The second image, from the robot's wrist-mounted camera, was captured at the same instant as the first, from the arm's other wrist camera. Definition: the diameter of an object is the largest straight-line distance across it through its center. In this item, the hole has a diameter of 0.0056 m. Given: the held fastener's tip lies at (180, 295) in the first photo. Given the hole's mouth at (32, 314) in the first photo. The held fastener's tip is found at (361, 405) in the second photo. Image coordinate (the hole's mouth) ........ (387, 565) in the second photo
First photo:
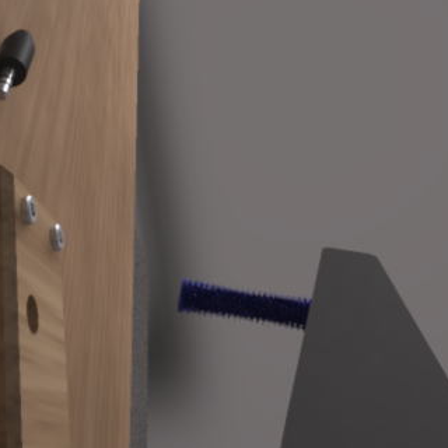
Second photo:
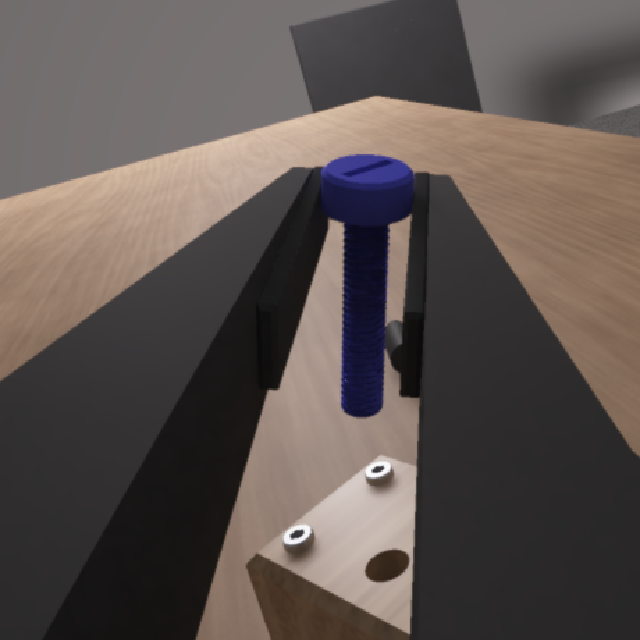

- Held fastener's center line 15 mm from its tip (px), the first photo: (283, 311)
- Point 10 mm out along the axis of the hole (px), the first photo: (105, 301)
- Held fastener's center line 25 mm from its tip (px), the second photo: (367, 207)
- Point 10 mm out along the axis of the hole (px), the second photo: (366, 493)
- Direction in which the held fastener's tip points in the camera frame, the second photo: [-0.05, 0.93, 0.37]
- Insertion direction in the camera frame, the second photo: [0.24, 0.95, 0.22]
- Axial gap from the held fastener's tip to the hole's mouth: 20 mm
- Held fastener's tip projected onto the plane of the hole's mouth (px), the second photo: (404, 553)
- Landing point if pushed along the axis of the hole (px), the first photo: (38, 321)
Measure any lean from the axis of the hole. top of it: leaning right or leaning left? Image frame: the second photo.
right
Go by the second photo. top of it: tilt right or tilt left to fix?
left
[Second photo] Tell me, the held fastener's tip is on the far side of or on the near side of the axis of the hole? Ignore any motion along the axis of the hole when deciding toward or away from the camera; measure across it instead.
Far side
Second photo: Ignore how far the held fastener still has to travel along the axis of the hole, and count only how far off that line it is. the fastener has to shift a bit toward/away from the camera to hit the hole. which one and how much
toward, 1 mm
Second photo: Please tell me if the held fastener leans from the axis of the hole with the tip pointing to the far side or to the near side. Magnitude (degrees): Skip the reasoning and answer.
Far side, 13 degrees
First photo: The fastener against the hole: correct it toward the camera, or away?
toward the camera
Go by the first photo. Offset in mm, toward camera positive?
-2 mm
